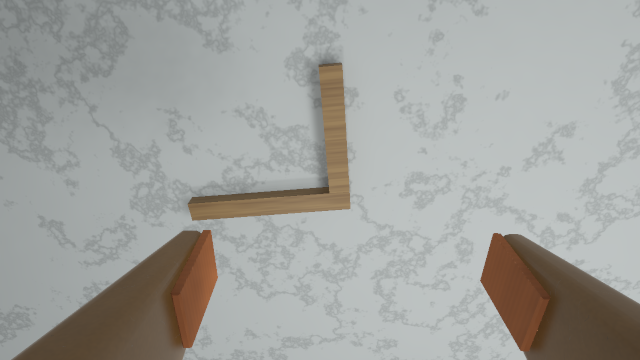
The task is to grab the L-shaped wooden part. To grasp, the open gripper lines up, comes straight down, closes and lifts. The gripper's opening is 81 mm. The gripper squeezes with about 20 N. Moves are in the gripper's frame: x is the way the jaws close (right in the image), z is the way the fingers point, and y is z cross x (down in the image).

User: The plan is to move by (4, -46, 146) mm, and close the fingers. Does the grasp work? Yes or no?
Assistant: No
